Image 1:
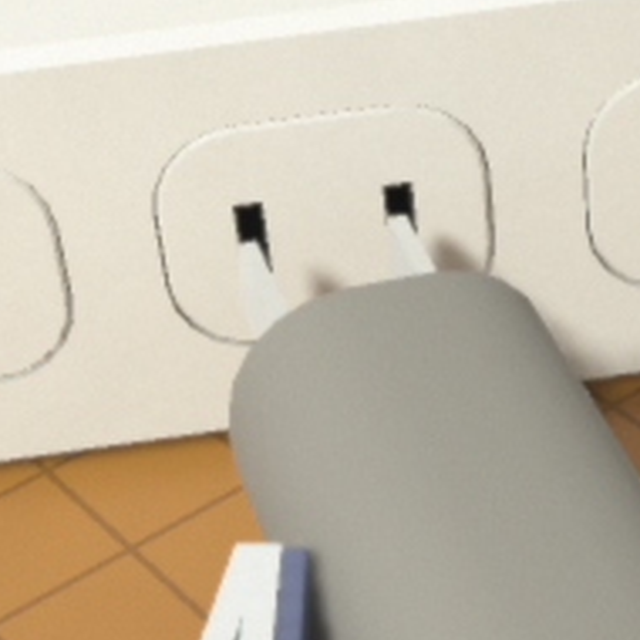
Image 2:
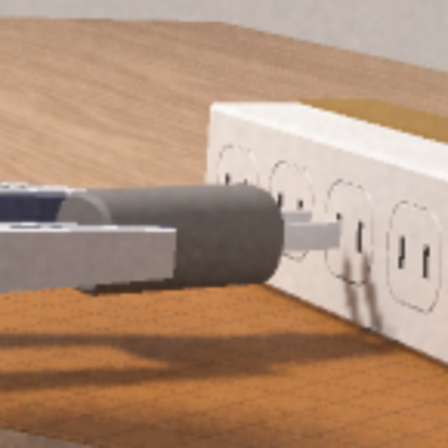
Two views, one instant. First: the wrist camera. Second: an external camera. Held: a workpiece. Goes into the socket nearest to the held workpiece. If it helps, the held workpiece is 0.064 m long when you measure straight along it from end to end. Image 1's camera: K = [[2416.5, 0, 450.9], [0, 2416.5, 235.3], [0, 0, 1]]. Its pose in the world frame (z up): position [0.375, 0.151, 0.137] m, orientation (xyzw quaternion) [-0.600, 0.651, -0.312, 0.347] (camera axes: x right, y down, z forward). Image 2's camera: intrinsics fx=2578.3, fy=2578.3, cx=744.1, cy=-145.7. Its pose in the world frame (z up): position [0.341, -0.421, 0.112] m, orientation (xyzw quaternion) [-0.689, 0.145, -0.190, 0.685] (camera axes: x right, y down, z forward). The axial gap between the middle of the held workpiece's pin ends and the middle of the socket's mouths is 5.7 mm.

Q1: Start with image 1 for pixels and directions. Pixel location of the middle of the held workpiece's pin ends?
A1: (322, 259)
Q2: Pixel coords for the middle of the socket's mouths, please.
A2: (327, 229)
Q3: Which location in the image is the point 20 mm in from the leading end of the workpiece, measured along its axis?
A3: (391, 397)
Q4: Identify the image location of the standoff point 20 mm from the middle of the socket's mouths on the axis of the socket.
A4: (348, 370)
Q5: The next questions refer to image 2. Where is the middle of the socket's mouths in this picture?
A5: (348, 232)
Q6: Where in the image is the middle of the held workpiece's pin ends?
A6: (325, 228)
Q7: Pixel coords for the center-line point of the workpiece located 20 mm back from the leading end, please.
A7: (252, 233)
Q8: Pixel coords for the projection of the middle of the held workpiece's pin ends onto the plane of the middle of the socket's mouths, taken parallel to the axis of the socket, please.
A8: (347, 228)
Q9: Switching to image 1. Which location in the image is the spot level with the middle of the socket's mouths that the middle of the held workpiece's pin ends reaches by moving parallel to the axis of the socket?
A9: (316, 221)
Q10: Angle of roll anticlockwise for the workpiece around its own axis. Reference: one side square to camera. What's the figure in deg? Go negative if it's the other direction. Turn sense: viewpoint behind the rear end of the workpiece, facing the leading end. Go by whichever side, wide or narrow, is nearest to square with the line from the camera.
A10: -20
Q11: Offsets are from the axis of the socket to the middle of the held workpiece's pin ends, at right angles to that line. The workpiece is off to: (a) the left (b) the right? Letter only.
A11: a
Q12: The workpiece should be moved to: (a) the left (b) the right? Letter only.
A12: b
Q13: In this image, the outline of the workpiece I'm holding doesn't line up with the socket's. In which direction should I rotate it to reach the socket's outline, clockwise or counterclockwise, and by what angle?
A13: Counterclockwise, 4°.
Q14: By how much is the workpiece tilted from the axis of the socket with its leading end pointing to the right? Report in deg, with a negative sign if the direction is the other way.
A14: -11
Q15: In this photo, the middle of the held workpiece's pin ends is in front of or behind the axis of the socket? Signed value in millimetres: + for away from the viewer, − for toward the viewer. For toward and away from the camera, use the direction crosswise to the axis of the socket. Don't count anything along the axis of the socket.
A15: -1
